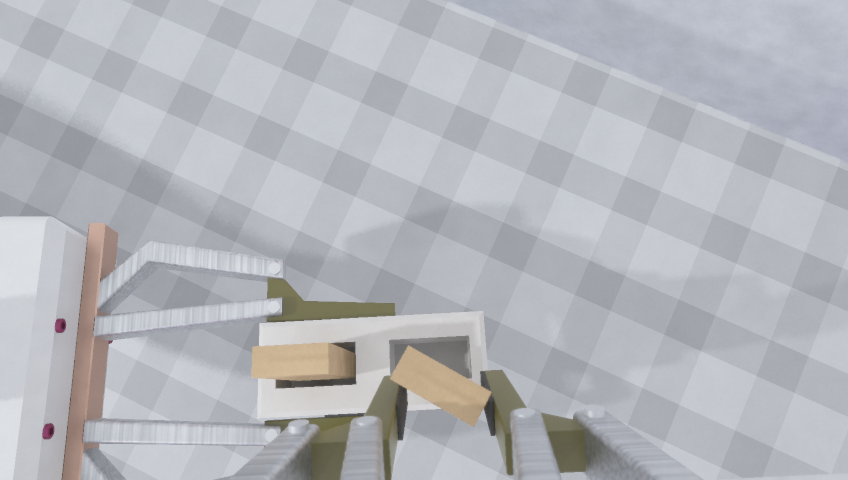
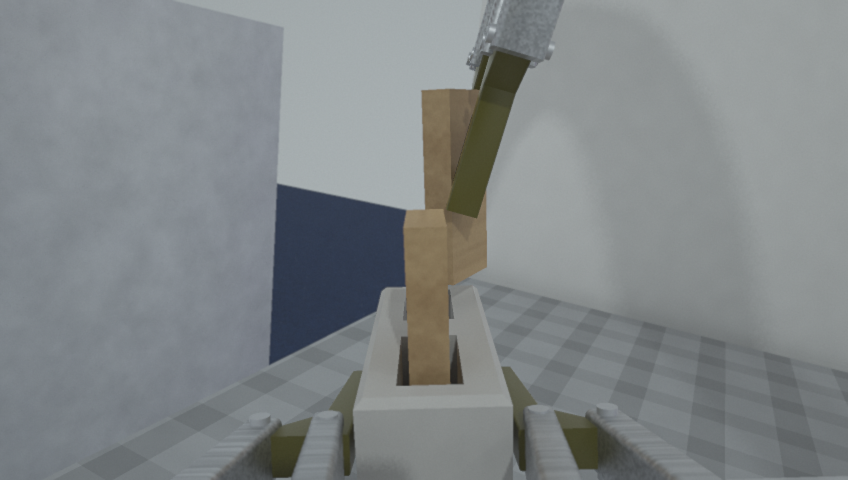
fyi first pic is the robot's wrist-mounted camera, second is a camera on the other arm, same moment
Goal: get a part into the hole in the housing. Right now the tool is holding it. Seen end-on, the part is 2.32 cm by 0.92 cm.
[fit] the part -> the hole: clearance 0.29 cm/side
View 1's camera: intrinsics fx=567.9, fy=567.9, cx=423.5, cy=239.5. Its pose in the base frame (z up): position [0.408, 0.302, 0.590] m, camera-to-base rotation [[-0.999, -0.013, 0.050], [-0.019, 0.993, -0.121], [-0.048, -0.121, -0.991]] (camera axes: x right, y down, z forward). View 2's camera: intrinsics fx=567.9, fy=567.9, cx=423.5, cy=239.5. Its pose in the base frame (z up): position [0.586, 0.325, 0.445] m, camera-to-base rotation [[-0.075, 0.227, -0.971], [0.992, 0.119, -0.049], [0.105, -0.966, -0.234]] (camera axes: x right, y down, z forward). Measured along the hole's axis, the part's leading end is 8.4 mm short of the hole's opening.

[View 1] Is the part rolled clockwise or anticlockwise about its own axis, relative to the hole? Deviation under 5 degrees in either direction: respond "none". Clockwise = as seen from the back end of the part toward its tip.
clockwise

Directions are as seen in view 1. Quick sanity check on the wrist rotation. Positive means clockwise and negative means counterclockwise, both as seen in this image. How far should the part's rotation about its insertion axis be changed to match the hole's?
-31.8°

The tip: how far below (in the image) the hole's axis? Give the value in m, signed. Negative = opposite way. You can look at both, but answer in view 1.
0.010

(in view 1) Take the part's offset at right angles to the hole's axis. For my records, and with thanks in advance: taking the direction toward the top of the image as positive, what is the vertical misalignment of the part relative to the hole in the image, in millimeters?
-10 mm

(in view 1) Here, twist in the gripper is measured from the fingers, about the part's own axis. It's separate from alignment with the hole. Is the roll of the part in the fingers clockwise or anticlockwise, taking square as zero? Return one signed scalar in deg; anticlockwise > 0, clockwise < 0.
-31.8
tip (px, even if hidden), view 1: (441, 386)
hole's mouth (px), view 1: (430, 358)
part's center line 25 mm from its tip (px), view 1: (441, 386)
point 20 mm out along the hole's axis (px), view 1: (428, 355)
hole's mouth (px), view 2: (428, 303)
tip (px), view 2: (458, 274)
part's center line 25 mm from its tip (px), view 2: (456, 196)
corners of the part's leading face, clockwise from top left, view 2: (427, 281), (462, 264), (487, 267), (453, 285)
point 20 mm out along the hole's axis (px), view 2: (426, 242)
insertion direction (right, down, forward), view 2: [0.03, 0.98, 0.21]
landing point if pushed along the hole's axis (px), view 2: (458, 299)
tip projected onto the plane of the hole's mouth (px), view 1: (441, 387)
